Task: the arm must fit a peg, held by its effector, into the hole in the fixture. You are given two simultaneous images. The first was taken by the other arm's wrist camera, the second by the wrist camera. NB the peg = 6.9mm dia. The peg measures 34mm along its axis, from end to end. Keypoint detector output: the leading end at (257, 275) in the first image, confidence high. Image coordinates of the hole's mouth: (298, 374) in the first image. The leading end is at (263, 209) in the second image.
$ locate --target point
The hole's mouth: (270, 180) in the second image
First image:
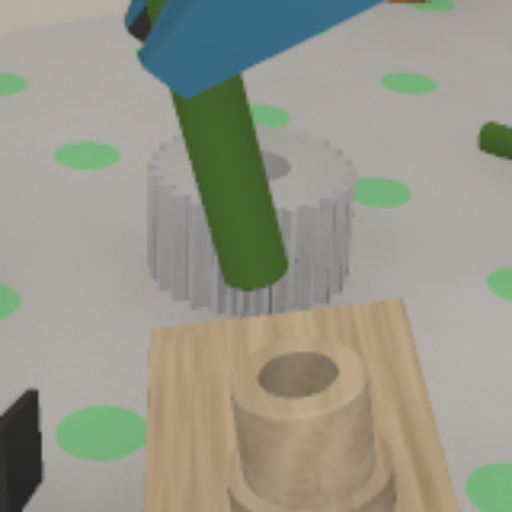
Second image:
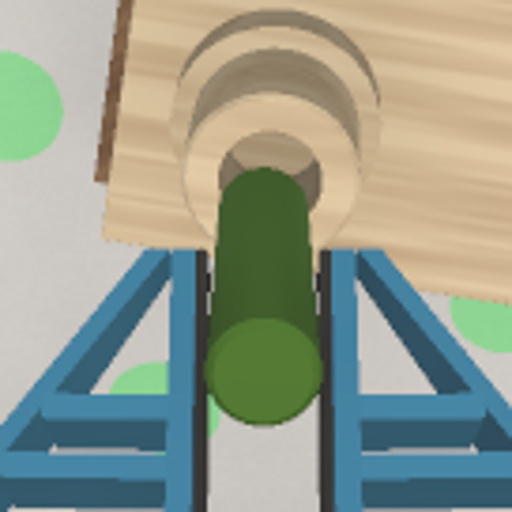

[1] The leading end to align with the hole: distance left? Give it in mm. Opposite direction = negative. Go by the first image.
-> -2.9

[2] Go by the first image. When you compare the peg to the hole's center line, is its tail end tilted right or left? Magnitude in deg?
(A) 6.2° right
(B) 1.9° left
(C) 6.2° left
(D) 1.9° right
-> C

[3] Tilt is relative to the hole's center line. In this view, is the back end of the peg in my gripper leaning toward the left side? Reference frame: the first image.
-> Yes

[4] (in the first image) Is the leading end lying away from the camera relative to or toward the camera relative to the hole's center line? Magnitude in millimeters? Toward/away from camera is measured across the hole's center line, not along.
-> Toward, 0.5 mm

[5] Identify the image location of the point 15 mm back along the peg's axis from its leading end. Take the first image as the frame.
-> (221, 142)

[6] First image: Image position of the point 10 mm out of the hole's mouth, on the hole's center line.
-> (288, 295)

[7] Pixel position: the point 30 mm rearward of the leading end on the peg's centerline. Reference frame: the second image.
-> (263, 353)

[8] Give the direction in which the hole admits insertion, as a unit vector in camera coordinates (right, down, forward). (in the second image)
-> [0.04, -0.32, 0.95]

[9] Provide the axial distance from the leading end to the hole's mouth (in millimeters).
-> 13.2 mm

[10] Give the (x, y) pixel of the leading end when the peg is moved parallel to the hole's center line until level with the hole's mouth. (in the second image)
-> (269, 147)

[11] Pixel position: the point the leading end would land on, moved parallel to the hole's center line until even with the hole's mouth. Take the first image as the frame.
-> (271, 380)
